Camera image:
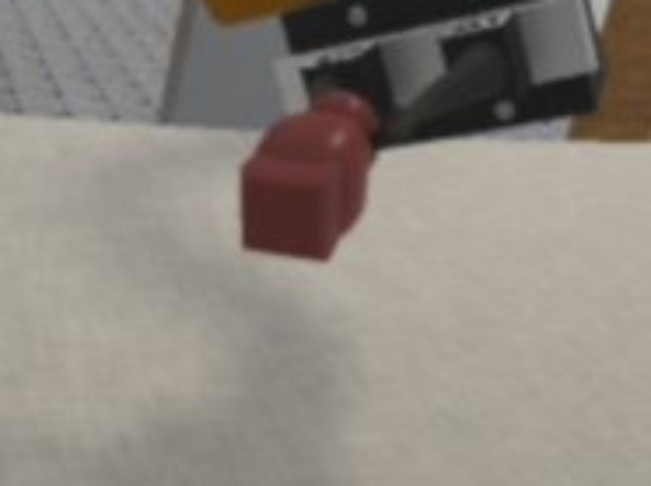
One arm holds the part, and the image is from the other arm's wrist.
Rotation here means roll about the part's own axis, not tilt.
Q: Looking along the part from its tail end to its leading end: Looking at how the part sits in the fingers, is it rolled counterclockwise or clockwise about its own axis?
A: counterclockwise
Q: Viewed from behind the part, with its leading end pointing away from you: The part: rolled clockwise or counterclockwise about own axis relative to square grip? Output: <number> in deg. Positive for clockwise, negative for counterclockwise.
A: -18
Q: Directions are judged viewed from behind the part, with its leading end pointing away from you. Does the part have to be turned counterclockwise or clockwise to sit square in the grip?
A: clockwise
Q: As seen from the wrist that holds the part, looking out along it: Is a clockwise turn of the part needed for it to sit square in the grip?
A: yes
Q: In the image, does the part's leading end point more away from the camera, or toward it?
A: toward
